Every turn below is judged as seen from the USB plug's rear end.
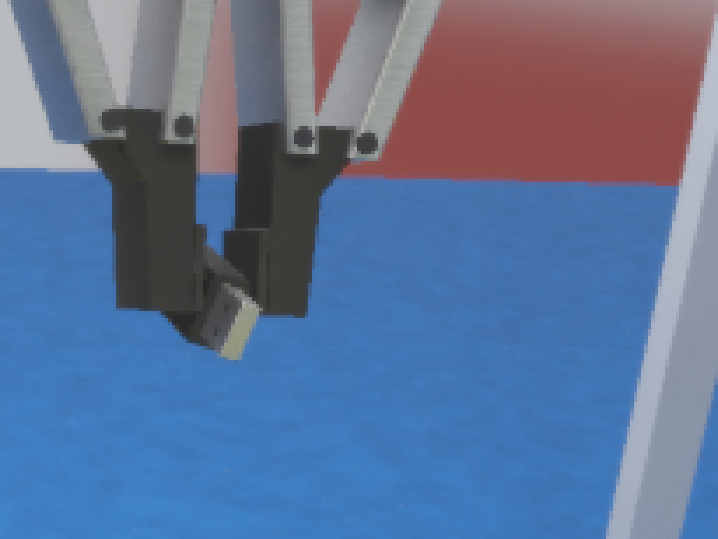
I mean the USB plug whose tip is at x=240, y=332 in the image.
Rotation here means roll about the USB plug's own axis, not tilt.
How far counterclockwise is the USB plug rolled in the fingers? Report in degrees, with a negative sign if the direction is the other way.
15
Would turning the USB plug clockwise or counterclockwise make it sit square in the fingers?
Clockwise
